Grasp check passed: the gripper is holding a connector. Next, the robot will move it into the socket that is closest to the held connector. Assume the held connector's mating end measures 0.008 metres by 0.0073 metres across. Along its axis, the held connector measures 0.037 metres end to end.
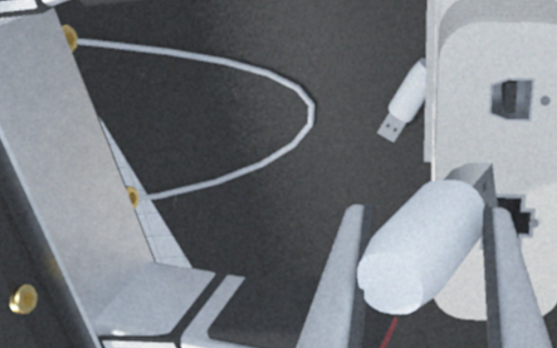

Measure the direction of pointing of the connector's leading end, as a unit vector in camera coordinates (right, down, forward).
[0.37, -0.36, 0.86]
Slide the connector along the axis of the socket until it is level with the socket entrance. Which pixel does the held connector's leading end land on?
(470, 113)
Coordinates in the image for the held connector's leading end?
(475, 184)
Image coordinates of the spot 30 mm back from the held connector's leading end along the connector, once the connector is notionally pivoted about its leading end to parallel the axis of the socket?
(482, 288)
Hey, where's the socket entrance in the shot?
(511, 99)
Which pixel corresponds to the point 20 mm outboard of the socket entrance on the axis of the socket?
(518, 146)
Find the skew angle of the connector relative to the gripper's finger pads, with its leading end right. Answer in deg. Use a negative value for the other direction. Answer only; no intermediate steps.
20.1
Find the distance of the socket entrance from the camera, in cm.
17.9 cm
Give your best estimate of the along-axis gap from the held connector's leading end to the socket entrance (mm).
28.7 mm
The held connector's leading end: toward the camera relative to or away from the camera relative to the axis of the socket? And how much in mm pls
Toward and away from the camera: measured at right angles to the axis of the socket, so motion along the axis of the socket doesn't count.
Away, 1.8 mm
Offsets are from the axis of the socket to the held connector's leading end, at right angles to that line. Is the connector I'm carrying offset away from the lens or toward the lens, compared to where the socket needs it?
It's offset away from the lens.
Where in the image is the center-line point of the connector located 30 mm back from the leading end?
(409, 260)
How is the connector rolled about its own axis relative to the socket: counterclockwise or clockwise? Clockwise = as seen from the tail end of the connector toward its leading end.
Counterclockwise
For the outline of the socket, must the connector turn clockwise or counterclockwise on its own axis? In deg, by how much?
Clockwise, 10.5°
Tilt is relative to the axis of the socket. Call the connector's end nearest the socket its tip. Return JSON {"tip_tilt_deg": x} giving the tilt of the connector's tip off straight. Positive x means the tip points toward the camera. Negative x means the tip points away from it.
{"tip_tilt_deg": -9.7}
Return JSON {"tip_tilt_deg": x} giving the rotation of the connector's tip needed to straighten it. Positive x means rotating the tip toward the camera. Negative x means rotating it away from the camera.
{"tip_tilt_deg": 9.7}
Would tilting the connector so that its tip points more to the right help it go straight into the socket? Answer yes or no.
no
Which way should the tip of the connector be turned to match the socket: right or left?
Left
